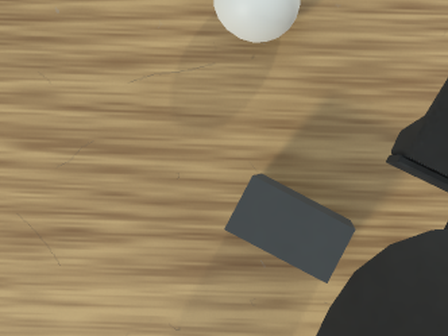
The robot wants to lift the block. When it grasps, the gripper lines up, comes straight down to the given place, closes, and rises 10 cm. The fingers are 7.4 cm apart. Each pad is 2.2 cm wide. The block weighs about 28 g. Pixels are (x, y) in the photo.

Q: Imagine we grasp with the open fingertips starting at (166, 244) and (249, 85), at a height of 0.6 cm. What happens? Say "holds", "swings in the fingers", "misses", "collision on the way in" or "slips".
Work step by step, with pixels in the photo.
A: Way in: clear.
Between the pads: nothing. They close 1.0 cm to the side of it.
Answer: misses
